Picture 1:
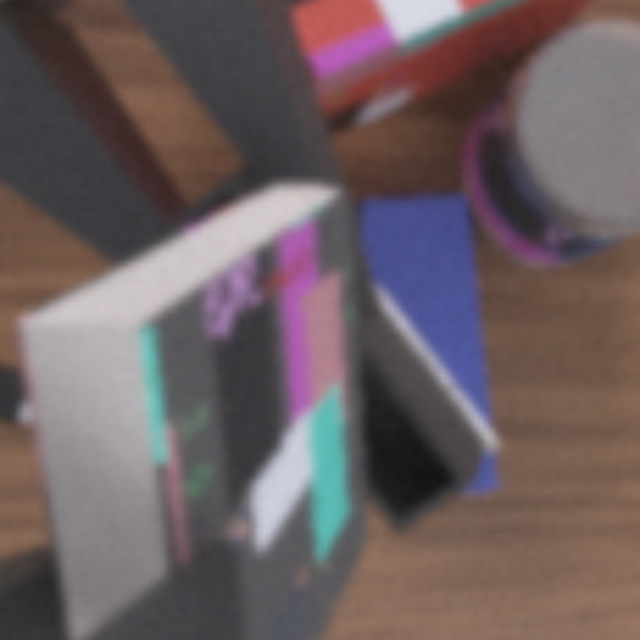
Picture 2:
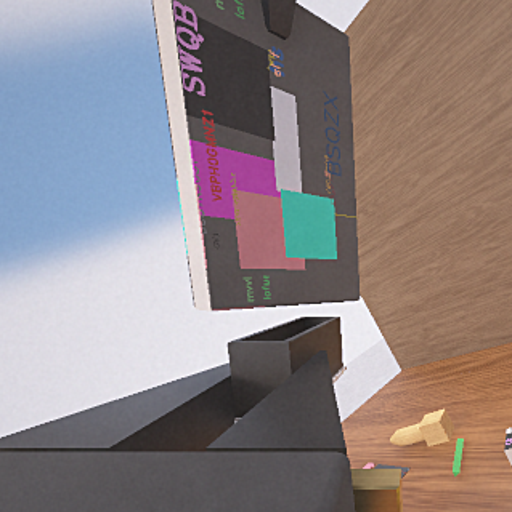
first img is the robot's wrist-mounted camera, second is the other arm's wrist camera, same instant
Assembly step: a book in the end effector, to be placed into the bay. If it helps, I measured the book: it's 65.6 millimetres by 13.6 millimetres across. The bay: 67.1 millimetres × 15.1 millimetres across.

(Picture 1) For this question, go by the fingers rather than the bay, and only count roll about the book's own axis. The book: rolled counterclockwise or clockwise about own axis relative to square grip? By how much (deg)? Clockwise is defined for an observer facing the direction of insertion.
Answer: 0 deg

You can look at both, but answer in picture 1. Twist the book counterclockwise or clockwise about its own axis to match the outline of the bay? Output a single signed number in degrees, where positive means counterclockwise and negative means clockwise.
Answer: 37
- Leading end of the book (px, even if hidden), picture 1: [322, 372]
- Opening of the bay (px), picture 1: [318, 364]
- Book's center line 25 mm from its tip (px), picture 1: [291, 411]
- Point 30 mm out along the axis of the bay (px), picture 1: [280, 407]
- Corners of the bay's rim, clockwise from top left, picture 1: [168, 240], [230, 191], [459, 480], [399, 521]
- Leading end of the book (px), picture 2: [288, 304]
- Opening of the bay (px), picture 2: [296, 326]
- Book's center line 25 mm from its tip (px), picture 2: [283, 240]
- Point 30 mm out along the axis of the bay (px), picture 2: [289, 250]
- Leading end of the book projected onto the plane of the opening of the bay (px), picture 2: [290, 326]
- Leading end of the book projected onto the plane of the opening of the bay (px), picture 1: [332, 360]
